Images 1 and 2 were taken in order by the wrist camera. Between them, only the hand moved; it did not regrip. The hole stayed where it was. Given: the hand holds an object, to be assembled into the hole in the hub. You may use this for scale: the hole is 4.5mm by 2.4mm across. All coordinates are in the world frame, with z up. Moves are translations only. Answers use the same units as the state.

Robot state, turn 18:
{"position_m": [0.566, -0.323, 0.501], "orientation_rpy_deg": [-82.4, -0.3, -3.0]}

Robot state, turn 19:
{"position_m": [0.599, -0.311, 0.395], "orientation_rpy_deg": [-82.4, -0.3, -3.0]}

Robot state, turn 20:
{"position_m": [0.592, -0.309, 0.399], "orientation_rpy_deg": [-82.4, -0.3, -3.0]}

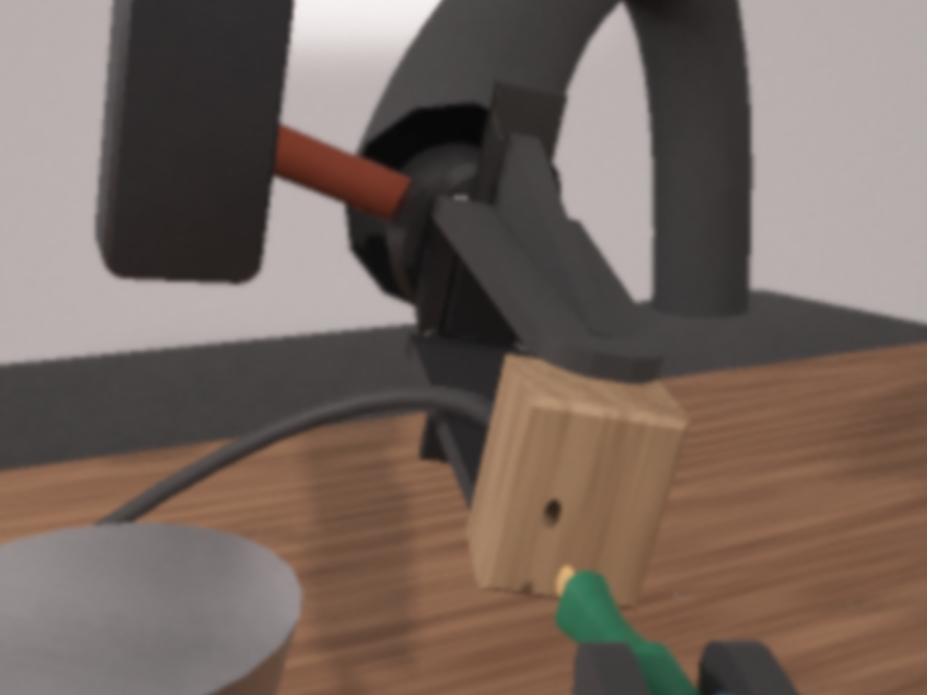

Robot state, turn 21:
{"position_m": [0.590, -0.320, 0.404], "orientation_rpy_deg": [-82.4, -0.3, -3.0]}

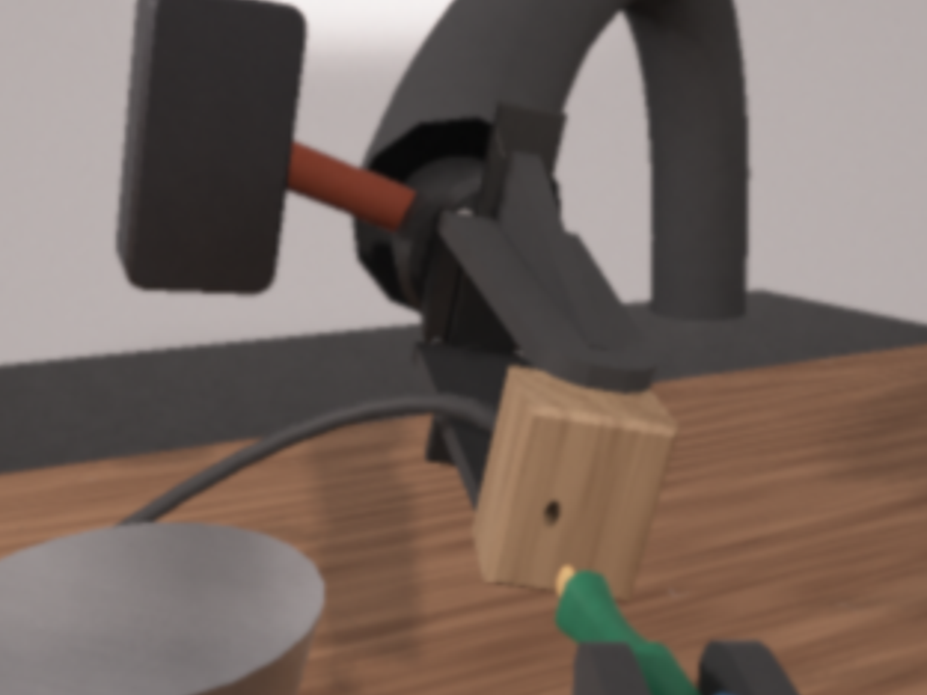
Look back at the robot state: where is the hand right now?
[0.590, -0.320, 0.404]
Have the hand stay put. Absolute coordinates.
[0.590, -0.320, 0.404]
